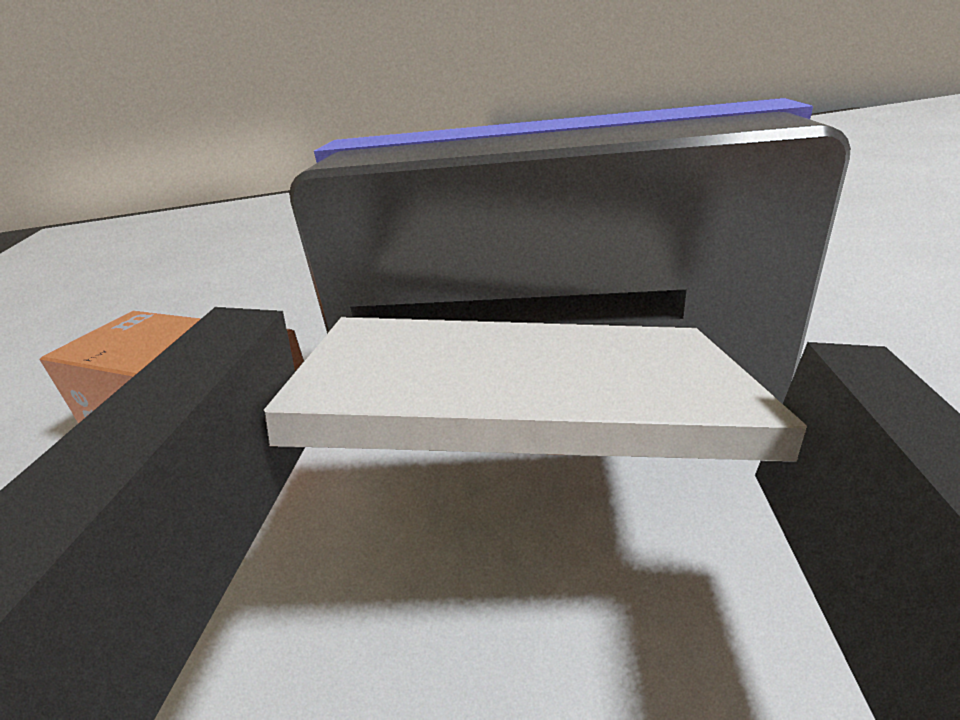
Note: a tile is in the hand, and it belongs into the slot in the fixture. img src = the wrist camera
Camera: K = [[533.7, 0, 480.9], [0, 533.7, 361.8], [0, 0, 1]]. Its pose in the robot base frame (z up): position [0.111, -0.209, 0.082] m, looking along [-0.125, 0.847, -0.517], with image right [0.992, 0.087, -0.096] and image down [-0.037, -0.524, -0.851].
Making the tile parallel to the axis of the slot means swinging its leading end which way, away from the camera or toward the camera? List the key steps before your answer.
If it were straight, the tile would be seen about 29° from end-on
It's seen about 20° from end-on
Its tail end leans 29 - 20 = 9° toward the camera, so its leading end points away from the camera
Final answer: toward
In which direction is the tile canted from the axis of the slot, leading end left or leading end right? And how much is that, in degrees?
4 degrees left
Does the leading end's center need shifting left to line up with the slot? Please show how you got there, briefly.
Leading end at (518, 335), slot at (512, 312)
Gap along the axis ≈ 9.5 mm
Pushed straight in, it lands at (519, 312)
Its miss has a component of 6.7 px right
Scale that way ≈ 4.96 px/mm
Offset = 6.7 / 4.96 = 1.4 mm
Final answer: yes
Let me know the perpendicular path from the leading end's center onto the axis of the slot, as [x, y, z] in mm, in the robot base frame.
[-1.4, 0.0, 0.1]
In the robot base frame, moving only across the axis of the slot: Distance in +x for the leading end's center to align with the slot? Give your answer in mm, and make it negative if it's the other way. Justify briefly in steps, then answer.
Move right ≈ -1.4 mm, along [0.99, 0.00, -0.13]
Move away from the camera ≈ 0.1 mm, along [-0.13, 0.00, -0.99]
x: -1.4 × 0.99 + 0.1 × -0.13 = -1.4 mm
Final answer: -1.4
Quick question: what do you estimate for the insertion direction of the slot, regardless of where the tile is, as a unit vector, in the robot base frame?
[0.00, 1.00, 0.00]
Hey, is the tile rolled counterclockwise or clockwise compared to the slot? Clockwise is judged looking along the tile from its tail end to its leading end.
clockwise
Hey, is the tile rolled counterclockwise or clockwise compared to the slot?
clockwise
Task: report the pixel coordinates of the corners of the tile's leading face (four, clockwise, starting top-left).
(341, 317), (695, 328), (691, 353), (343, 342)
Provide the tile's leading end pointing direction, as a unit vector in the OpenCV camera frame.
[0.01, -0.38, 0.93]
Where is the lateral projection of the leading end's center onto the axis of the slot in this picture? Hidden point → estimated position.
(510, 335)
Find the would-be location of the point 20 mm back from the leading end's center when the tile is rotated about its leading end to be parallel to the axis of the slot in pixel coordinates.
(514, 397)
